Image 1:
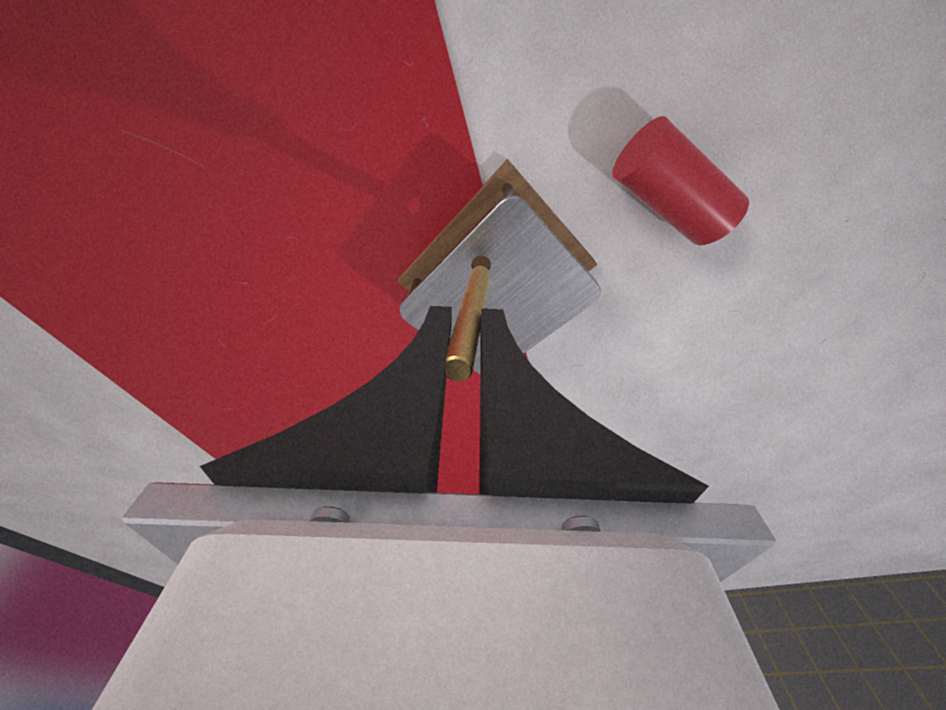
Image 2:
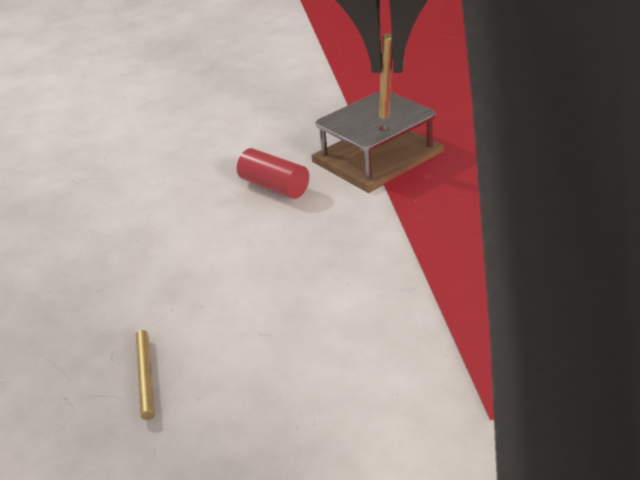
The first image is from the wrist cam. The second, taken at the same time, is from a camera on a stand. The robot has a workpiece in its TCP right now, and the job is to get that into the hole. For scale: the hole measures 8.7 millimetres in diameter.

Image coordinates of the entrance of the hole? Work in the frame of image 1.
(481, 265)
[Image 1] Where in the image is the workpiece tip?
(480, 274)
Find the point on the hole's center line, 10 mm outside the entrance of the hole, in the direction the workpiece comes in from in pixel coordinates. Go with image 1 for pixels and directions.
(481, 275)
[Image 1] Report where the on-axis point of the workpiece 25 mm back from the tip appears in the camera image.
(474, 299)
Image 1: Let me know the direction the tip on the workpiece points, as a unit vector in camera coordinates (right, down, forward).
[0.10, -0.53, 0.84]
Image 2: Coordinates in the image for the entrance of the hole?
(384, 128)
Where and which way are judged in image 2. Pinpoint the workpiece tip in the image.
(383, 116)
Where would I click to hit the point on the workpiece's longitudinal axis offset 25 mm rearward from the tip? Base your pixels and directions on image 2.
(385, 88)
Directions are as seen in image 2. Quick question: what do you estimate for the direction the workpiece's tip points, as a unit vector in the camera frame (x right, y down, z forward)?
[0.01, 0.72, 0.70]
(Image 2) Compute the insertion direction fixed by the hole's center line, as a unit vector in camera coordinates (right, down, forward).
[0.09, 0.80, 0.59]
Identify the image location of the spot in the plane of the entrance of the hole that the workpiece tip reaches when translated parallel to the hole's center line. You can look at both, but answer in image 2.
(384, 129)
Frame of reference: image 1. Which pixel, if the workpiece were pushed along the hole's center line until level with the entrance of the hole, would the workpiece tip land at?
(480, 263)
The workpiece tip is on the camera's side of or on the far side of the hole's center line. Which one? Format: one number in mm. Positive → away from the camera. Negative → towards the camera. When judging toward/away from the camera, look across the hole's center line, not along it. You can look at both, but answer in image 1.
-0.9
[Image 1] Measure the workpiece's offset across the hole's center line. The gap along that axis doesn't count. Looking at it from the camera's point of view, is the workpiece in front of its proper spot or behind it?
front
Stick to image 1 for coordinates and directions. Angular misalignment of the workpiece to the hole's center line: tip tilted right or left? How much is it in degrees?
5° right
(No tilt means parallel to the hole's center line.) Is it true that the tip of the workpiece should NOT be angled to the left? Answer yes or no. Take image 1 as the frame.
no
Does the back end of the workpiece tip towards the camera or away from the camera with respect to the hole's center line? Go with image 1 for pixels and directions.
Towards
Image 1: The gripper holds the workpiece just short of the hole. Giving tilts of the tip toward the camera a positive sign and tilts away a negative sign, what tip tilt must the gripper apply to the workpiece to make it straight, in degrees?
+8°
